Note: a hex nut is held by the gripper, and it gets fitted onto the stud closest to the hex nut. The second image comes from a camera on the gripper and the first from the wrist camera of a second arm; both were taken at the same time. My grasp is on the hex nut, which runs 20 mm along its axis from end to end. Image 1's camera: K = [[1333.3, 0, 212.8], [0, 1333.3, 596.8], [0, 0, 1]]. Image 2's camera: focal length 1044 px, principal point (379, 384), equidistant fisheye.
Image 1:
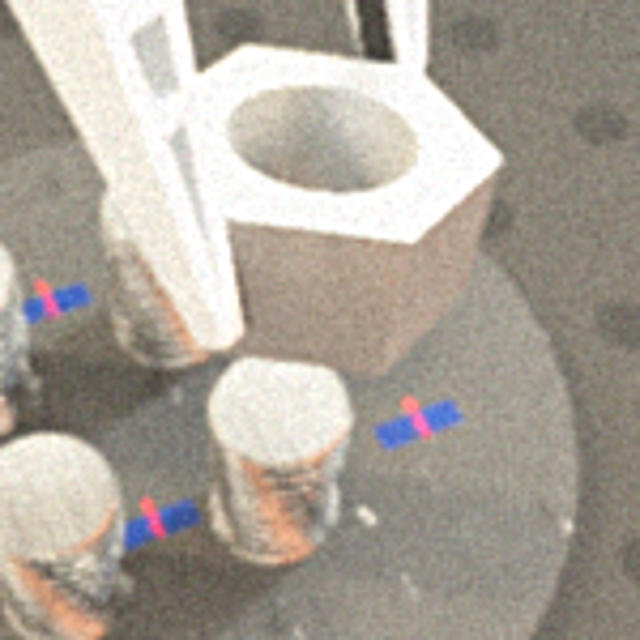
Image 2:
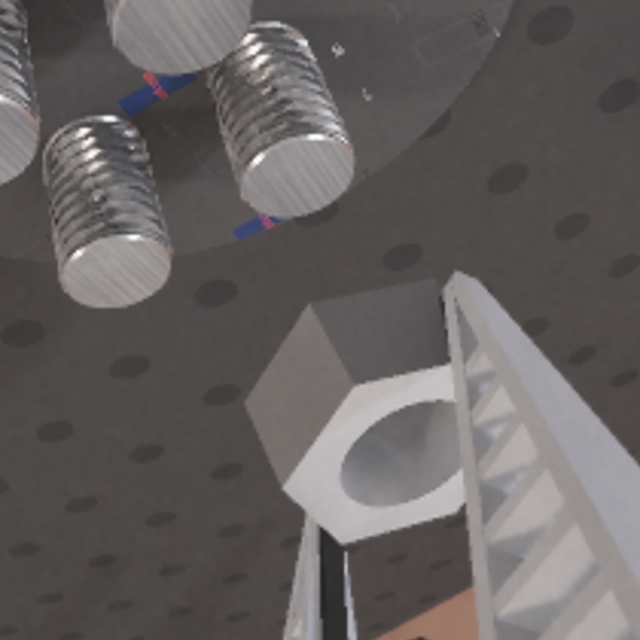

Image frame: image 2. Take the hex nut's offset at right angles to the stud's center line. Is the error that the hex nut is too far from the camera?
Yes
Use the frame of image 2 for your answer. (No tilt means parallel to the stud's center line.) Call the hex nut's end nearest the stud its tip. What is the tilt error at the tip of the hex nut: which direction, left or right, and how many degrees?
Left, 7°
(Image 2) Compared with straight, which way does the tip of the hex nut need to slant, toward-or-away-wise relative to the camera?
Toward the camera
